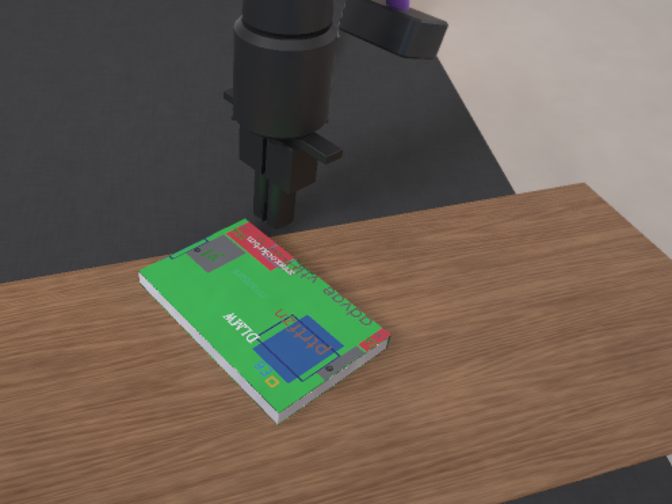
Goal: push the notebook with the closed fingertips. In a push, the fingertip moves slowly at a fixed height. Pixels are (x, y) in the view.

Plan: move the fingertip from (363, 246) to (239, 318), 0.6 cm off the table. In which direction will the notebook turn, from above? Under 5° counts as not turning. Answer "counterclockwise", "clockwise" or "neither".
neither
